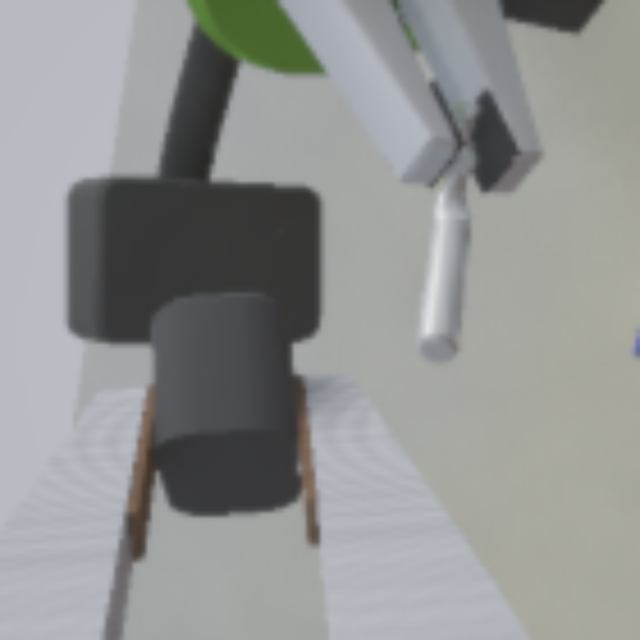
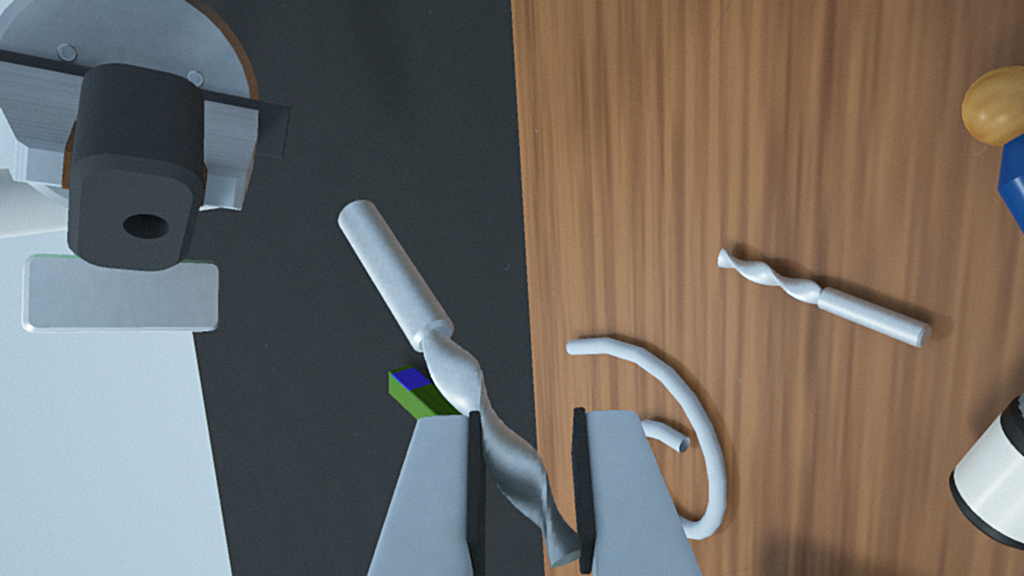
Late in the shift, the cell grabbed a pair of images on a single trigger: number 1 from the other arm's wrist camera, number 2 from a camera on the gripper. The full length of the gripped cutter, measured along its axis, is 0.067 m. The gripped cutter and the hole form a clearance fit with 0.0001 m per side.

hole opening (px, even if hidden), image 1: x=238, y=339
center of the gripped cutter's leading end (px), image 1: x=437, y=351
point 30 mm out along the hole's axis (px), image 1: x=229, y=169
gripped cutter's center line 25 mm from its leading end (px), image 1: x=449, y=247
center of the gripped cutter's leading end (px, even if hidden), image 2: x=356, y=213
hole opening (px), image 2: x=146, y=226
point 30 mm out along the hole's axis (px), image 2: x=136, y=393
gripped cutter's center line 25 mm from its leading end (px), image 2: x=420, y=315
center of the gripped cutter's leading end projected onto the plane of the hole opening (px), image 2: x=354, y=196
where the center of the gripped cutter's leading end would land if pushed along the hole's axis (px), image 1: x=439, y=372
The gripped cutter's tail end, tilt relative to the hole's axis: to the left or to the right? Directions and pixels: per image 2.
right
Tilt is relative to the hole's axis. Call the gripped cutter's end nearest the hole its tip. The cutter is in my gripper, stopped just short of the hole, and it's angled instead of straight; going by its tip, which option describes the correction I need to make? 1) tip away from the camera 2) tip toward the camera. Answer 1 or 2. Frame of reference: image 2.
2
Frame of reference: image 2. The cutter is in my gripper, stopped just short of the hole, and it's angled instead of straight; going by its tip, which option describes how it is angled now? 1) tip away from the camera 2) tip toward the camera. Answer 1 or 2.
1
